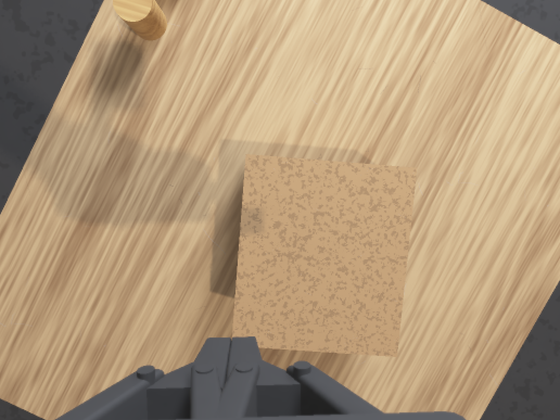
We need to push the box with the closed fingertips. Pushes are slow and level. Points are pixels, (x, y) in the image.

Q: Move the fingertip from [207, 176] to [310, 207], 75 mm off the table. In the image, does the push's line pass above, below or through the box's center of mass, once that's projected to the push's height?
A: Above it

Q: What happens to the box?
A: It slides, and turns clockwise by about 20° (seen from above).
